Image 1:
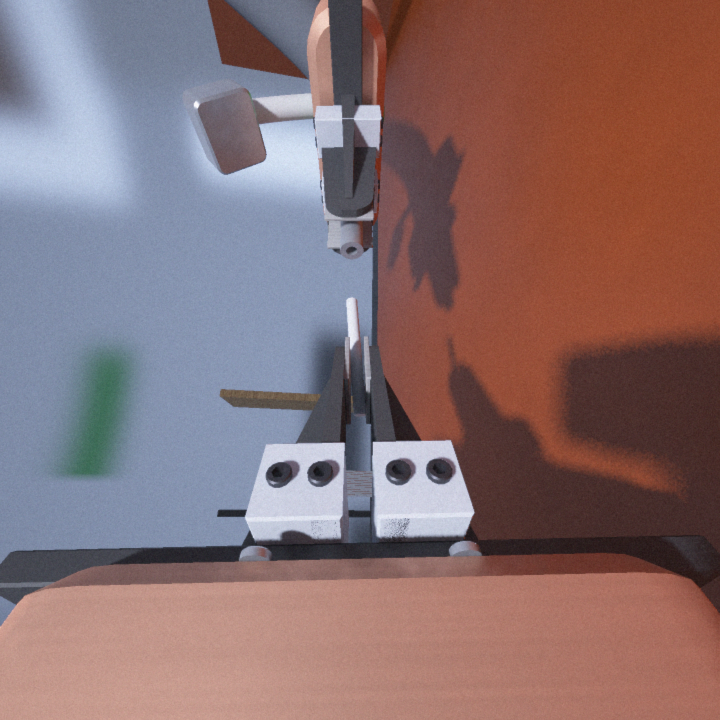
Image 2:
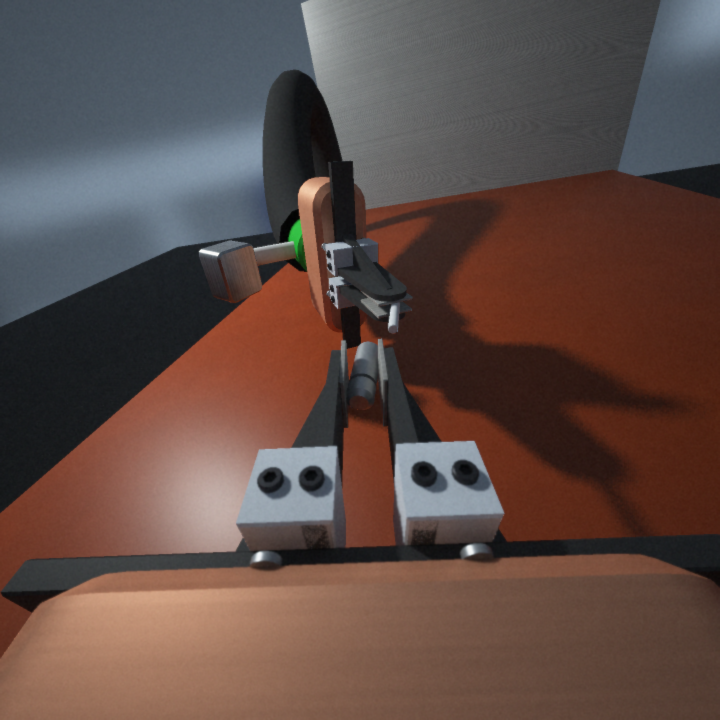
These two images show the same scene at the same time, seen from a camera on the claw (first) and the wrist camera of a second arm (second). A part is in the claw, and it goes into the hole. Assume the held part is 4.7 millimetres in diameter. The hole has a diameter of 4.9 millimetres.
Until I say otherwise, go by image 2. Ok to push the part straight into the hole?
No. Tilt the part's tail end 3° closer to the camera, pivoting on its tip. Move the part 9 mm left and 2 mm farther from the camera. Then slide it straight in.
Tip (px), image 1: (351, 300)
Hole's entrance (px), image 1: (351, 250)
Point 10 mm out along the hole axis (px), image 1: (352, 269)
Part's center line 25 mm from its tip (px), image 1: (355, 352)
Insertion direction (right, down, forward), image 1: [-0.02, -0.91, 0.42]
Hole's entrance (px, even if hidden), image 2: (368, 351)
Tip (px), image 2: (392, 329)
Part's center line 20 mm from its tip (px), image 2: (394, 312)
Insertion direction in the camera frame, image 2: [-0.13, 0.57, -0.81]
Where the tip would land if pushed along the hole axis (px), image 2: (391, 352)
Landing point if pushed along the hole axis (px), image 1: (351, 265)
